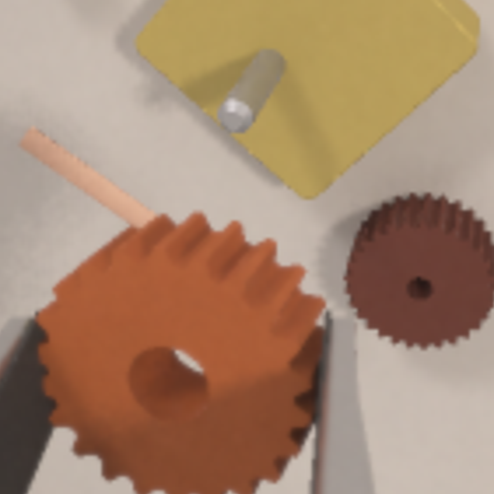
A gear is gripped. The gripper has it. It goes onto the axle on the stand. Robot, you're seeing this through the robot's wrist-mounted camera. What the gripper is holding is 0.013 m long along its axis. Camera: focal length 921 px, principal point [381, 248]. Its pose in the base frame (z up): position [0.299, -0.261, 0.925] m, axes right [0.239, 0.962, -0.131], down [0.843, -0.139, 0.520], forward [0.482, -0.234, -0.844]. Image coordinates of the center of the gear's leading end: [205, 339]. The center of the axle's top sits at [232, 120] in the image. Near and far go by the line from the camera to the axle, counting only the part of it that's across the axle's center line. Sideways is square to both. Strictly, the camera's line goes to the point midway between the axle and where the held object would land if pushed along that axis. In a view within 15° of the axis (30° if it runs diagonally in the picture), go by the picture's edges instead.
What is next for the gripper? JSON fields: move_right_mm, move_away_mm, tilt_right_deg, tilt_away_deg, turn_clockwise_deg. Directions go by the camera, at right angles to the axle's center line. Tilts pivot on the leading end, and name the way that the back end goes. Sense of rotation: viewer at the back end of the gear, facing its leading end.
{"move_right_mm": -14.6, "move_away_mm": 17.1, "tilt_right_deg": 8, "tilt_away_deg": 7, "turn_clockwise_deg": 0}
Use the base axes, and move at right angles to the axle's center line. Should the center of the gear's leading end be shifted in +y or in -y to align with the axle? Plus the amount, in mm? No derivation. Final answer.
22.4 mm -y
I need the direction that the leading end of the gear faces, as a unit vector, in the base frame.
[0.18, 0.02, -0.98]
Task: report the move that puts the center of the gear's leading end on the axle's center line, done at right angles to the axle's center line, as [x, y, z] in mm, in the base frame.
[1.9, -22.4, 0.0]
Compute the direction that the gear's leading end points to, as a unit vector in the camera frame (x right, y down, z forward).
[0.19, -0.36, 0.91]
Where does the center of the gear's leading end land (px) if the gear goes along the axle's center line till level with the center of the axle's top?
[324, 95]
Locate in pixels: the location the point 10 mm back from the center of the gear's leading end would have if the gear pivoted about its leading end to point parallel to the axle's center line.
[183, 385]
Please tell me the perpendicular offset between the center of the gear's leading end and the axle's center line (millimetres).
22.4
